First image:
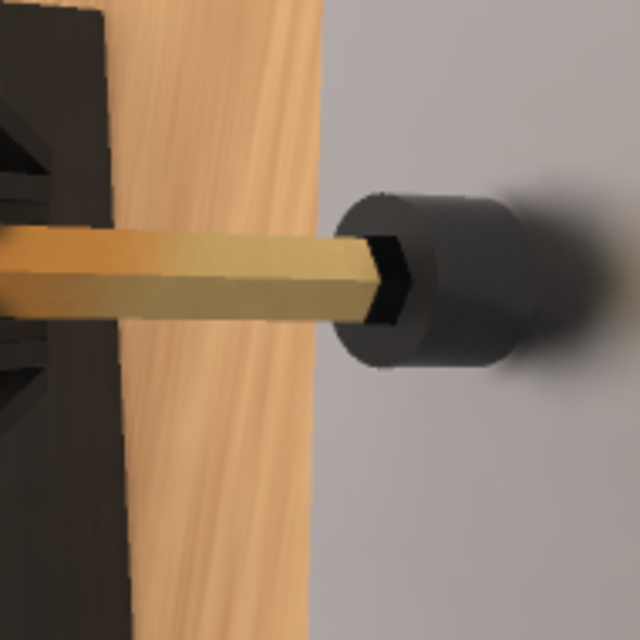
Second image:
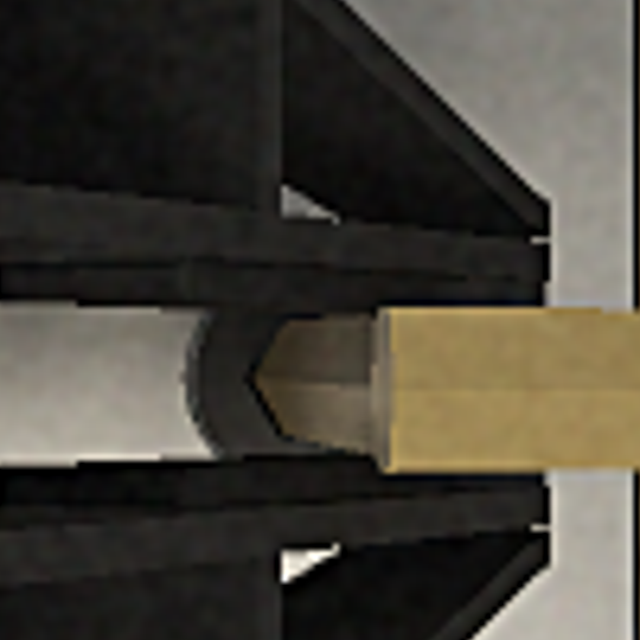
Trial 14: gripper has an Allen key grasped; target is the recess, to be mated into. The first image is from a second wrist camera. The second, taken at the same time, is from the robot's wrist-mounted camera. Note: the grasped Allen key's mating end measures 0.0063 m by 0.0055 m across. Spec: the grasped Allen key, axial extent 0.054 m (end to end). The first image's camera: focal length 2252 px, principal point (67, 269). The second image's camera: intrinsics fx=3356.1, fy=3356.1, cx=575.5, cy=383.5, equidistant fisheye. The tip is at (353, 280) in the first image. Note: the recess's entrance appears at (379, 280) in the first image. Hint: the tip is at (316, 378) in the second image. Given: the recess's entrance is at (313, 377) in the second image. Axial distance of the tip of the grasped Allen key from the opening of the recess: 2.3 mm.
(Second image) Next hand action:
It's lined up and straight, so push it straight in.
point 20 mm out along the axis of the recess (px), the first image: (130, 276)
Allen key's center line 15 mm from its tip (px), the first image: (167, 275)
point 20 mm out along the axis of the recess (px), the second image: (362, 378)
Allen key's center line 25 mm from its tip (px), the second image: (381, 382)
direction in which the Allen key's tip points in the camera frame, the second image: [-0.18, -0.01, 0.98]
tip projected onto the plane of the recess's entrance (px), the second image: (311, 377)
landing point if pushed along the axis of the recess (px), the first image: (380, 280)
